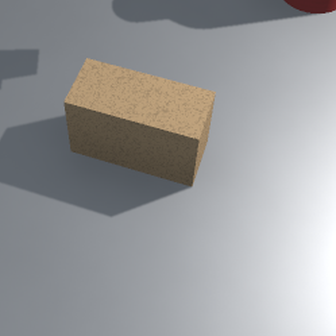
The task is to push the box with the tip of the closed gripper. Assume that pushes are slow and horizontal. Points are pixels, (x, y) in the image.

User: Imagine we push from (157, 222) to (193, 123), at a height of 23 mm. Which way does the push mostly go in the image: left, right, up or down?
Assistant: up

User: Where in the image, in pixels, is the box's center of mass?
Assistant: (139, 123)

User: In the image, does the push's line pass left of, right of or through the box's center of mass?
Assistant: Right of it

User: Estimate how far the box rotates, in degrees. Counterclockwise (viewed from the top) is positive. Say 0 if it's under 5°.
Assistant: 45
